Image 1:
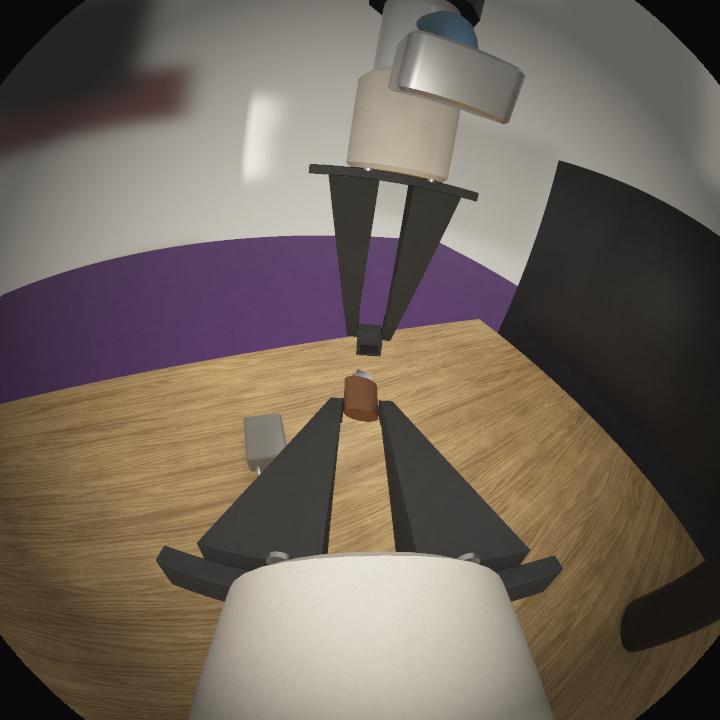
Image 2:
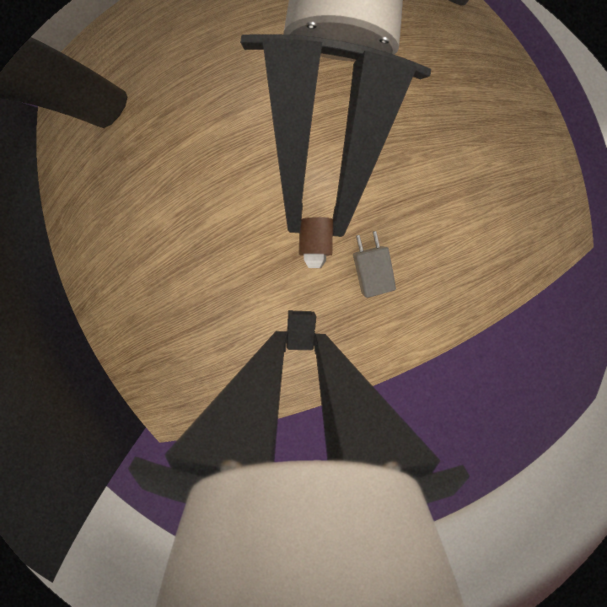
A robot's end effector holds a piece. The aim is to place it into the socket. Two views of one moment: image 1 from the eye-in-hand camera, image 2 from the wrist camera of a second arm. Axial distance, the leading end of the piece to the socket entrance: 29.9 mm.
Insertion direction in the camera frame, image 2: [-0.07, 0.97, 0.22]
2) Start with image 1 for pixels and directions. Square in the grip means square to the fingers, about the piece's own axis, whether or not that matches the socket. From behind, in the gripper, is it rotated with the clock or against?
with
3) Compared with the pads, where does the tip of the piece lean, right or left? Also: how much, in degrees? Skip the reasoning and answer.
Left, 2 degrees
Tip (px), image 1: [361, 372]
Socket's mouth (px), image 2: [301, 313]
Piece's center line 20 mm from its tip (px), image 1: [361, 400]
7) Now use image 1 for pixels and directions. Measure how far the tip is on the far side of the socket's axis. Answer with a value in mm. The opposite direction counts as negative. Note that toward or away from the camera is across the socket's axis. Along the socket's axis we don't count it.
-6
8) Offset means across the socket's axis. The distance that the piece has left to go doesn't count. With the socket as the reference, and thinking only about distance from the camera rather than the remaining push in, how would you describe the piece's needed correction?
Further from the camera
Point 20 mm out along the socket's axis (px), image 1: [369, 368]
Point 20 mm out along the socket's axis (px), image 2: [304, 282]
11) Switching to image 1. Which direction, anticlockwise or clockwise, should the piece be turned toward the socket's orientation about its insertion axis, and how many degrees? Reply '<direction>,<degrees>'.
anticlockwise,25
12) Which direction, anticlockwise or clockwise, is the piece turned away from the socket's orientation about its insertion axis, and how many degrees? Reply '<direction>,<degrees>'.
clockwise,25
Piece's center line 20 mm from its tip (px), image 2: [315, 235]
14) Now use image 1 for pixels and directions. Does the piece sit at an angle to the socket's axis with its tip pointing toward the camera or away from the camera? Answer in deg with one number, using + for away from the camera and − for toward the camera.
-7
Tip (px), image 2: [314, 268]
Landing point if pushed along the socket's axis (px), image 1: [361, 342]
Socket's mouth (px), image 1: [369, 349]
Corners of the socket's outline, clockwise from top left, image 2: [291, 311], [311, 312], [312, 315], [292, 314]
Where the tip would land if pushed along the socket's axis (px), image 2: [311, 315]
